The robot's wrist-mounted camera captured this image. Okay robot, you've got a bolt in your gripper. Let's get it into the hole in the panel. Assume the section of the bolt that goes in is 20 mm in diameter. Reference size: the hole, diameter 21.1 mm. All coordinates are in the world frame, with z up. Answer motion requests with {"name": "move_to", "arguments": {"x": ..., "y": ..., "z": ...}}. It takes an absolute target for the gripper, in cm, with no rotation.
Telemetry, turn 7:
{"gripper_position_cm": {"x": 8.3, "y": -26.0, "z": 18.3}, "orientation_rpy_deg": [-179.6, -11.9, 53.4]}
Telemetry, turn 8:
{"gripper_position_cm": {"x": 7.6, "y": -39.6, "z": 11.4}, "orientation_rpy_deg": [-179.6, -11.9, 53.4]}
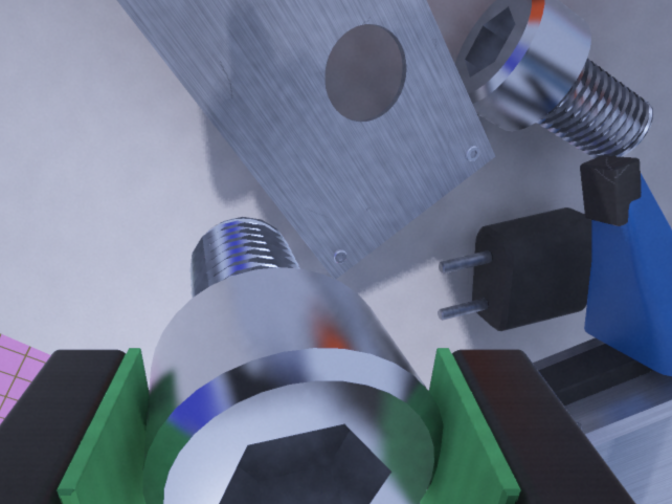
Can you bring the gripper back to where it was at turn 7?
{"name": "move_to", "arguments": {"x": 8.3, "y": -26.0, "z": 18.3}}
